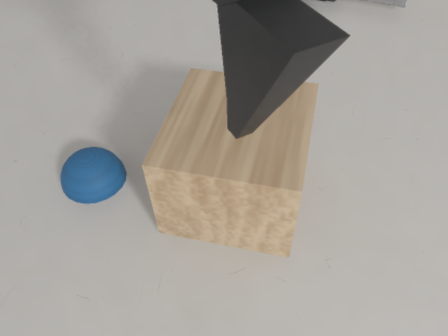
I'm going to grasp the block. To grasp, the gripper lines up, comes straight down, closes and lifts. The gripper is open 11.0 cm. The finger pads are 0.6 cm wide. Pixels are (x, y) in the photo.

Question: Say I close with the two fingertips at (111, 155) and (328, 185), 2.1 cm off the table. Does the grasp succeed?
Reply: Yes
